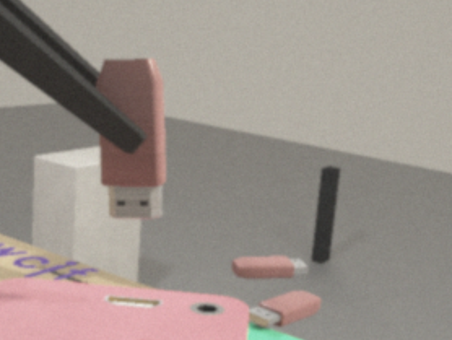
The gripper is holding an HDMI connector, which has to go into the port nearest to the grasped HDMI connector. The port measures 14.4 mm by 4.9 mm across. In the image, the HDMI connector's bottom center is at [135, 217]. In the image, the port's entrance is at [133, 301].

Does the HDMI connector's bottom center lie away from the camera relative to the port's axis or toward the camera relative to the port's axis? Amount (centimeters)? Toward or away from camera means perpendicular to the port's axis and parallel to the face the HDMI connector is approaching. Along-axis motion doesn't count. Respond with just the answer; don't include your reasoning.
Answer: Away, 0.02 cm
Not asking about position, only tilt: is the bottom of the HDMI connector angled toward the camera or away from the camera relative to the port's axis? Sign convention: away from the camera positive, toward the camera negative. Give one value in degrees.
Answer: -5
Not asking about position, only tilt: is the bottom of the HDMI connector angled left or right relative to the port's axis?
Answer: Right
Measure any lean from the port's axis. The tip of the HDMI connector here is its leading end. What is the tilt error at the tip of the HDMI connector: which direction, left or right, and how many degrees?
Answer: Right, 5°
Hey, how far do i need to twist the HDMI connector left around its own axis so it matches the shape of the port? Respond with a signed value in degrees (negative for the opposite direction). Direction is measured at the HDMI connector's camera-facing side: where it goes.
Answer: -4
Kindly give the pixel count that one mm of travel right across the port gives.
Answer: 3.6
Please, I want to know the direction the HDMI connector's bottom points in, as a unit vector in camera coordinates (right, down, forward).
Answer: [0.01, 0.99, 0.17]
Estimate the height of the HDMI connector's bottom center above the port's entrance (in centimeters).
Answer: 2.44 cm
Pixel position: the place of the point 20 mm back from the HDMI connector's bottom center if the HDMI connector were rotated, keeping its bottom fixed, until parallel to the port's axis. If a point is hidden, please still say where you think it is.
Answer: [139, 144]
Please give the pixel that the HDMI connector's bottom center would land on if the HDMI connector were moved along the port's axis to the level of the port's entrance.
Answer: [130, 301]
